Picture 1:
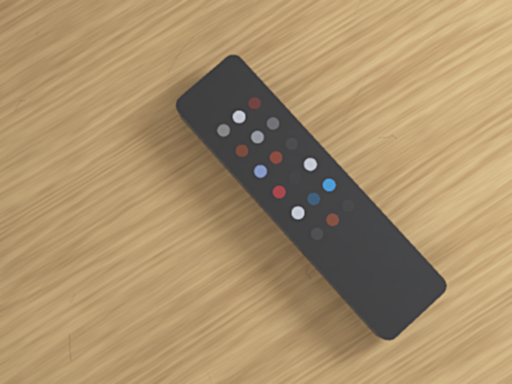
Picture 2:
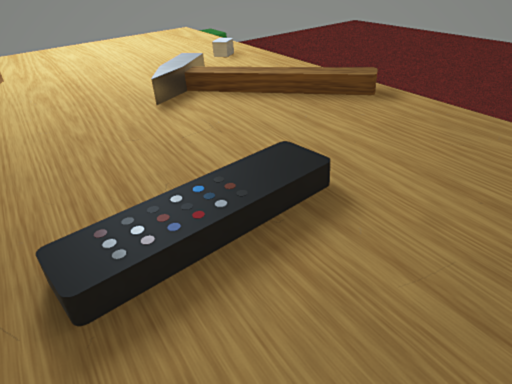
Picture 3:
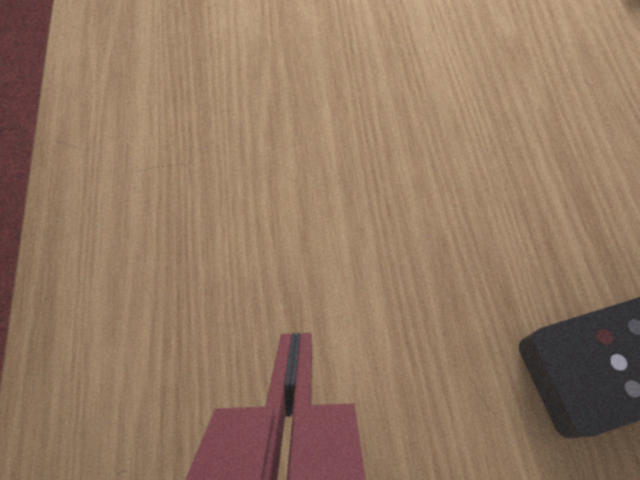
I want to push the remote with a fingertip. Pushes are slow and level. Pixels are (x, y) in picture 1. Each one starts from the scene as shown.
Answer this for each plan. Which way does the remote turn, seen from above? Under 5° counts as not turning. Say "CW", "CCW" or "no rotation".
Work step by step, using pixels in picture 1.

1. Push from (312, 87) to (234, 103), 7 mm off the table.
Center of mass: (307, 195)
Looking along the push, its line passes 64 mm right of the center of mass.
Pushing on the right turns it counterclockwise.
Answer: CCW

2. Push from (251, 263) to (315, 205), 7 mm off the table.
Center of mass: (307, 195)
Looking along the push, its line passes 7 mm right of the center of mass.
Pushing on the right turns it counterclockwise.
Answer: CCW

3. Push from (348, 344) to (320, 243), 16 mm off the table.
Center of mass: (307, 195)
Looking along the push, its line passes 1 mm left of the center of mass.
The fingertip meets that side 63° from head-on, so it slides along it, and the force ends up right of the center of mass.
That turns it counterclockwise.
Answer: CCW

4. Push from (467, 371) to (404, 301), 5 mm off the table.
Center of mass: (307, 195)
Looking along the push, its line passes 1 mm right of the center of mass.
That leaves almost no lever to turn it.
Answer: no rotation

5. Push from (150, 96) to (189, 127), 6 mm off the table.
Center of mass: (307, 195)
Looking along the push, its line passes 11 mm right of the center of mass.
The fingertip meets that side 46° from head-on, so it slides along it, and the force ends up near the center of mass.
Answer: no rotation

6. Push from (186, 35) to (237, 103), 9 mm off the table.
Center of mass: (307, 195)
The line of the push goes through the center of mass.
That leaves almost no lever to turn it.
Answer: no rotation
